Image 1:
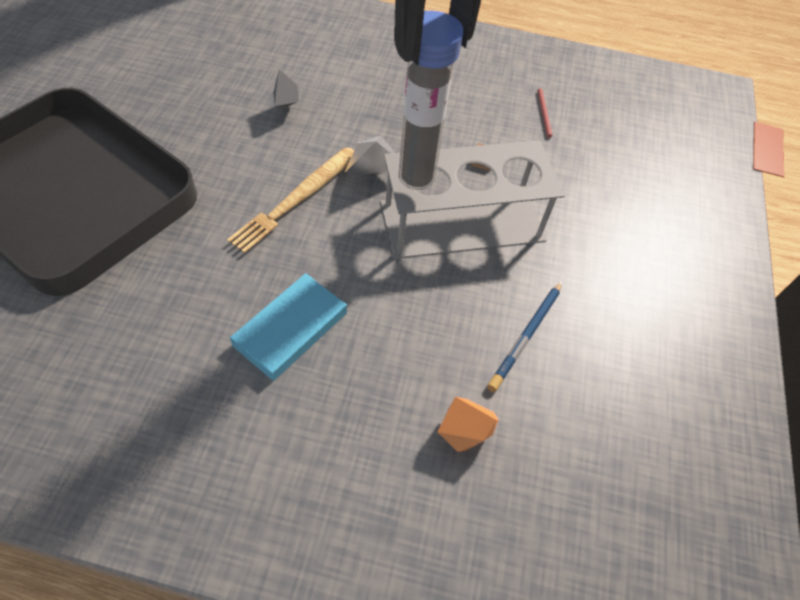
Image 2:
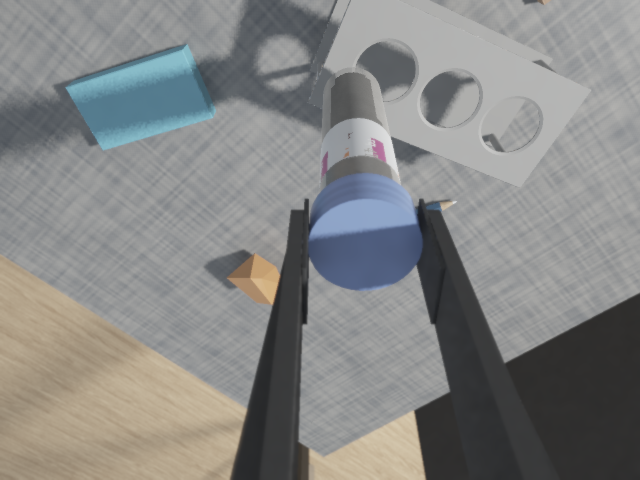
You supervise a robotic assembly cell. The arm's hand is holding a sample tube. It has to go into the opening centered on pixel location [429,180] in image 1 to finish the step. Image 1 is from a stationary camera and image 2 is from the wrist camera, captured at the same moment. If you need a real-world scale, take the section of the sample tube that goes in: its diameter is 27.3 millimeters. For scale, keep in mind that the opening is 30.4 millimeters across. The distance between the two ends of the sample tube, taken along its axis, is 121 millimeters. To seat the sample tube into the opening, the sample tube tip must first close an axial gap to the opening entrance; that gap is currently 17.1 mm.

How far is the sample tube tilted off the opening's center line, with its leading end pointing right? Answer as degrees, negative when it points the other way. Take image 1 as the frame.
0
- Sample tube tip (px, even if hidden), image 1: x=416, y=176
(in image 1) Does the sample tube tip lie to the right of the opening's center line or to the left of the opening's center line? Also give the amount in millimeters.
Left, 10 mm
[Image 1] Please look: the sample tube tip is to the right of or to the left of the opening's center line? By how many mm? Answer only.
Left, 10 mm
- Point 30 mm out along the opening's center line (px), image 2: x=391, y=94
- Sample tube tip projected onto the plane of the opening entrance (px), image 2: x=350, y=83
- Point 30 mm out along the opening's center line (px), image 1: x=434, y=151
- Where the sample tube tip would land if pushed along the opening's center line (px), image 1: x=414, y=192
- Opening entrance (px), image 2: x=385, y=73
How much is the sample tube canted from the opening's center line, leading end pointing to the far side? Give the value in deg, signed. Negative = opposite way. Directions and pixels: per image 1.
1
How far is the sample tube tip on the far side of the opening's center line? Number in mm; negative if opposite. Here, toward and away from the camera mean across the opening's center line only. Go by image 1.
-15
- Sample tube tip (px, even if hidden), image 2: x=351, y=95
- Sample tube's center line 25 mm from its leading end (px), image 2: x=353, y=116
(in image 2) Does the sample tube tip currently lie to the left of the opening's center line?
Yes
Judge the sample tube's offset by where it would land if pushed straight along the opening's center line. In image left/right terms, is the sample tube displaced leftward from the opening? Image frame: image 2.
Yes
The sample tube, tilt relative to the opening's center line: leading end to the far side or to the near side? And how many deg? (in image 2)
0°
